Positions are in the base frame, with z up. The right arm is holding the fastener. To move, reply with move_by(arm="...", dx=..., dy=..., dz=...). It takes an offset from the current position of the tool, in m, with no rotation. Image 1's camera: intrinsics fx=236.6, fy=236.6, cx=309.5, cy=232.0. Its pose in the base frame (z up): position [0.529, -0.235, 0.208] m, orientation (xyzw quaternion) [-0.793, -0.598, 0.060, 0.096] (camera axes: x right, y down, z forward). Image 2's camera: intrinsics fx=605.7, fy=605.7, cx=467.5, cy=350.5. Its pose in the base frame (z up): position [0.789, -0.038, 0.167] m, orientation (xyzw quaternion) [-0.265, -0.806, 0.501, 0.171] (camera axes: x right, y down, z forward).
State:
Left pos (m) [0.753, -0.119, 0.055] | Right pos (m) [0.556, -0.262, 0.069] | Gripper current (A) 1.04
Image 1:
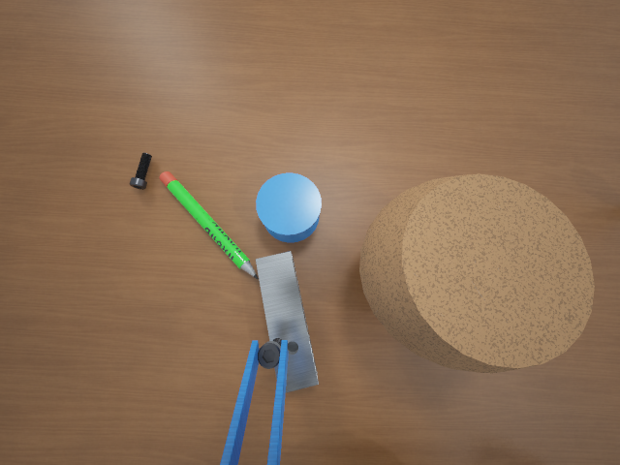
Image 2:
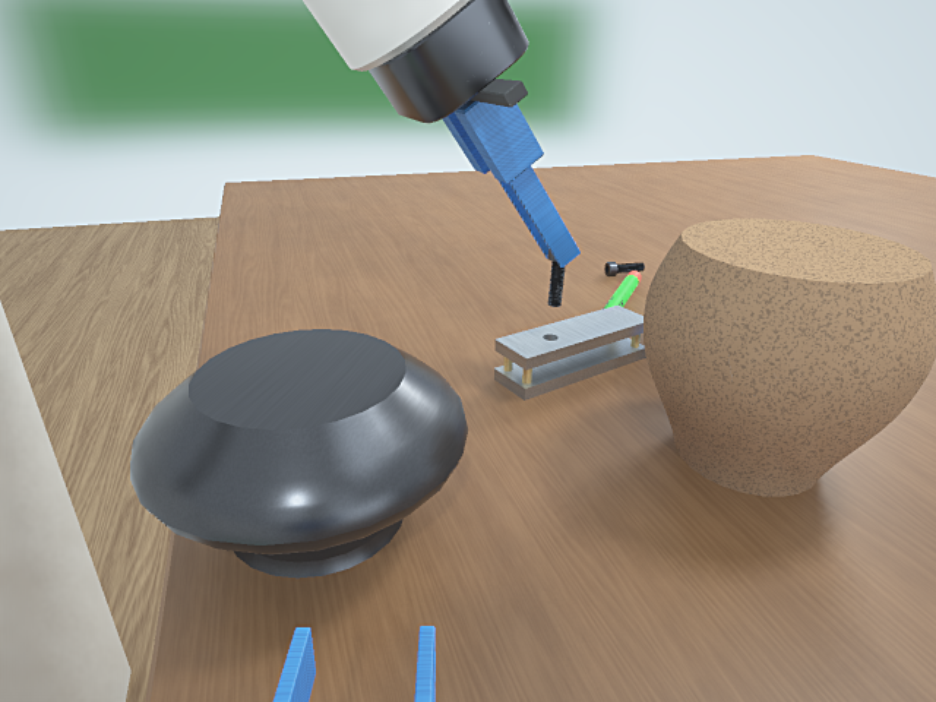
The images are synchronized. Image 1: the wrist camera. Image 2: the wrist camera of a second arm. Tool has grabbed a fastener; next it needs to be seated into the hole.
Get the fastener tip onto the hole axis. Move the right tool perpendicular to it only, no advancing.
move_by(arm="right", dx=0.008, dy=0.007, dz=0.000)
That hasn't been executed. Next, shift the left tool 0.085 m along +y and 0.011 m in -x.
move_by(arm="left", dx=-0.011, dy=0.085, dz=0.000)
